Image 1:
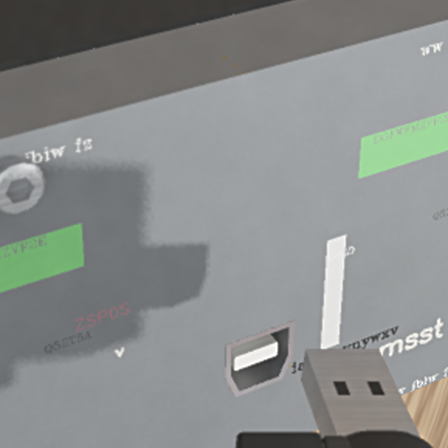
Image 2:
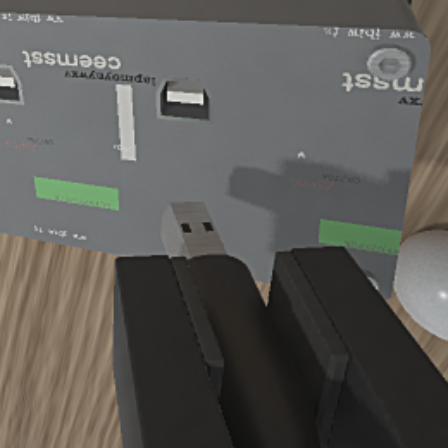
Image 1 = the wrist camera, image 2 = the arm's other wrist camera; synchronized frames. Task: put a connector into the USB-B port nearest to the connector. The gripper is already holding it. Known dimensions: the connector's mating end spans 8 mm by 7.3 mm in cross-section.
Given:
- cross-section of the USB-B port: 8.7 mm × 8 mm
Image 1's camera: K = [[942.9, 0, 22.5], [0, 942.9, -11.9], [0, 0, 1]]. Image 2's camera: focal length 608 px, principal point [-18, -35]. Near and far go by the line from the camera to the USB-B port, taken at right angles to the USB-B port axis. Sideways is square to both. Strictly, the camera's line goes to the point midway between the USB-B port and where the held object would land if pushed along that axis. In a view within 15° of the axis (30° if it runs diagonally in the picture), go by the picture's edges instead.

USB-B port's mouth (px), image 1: [259, 360]
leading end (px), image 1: [337, 373]
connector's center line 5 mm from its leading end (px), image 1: [351, 409]
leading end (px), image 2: [184, 217]
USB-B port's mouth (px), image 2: [184, 100]
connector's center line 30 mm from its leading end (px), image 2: [257, 400]
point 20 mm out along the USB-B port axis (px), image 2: [175, 175]
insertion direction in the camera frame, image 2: [0.35, -0.41, 0.84]
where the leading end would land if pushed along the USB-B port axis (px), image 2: [190, 155]
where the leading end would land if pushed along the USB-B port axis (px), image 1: [256, 284]
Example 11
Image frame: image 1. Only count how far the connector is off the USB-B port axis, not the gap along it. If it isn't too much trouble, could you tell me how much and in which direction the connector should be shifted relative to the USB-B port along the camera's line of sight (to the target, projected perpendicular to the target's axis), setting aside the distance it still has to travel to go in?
11.3 mm away from the camera
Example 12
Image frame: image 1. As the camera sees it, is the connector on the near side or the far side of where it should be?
the near side
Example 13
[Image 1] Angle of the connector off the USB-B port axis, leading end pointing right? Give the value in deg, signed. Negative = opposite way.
+17
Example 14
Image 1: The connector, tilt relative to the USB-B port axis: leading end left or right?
right
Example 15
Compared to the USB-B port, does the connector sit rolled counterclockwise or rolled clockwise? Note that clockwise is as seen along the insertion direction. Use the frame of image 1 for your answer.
clockwise
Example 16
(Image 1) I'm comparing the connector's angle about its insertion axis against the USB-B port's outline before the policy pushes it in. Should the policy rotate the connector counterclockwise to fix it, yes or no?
Yes.
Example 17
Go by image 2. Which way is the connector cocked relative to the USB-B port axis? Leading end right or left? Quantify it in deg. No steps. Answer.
left, 21°
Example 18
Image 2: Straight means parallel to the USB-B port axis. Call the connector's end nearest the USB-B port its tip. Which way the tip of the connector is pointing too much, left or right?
It points too much to the left.
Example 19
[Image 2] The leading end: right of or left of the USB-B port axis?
right
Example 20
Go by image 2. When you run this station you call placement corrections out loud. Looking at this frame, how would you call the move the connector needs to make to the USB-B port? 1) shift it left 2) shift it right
1
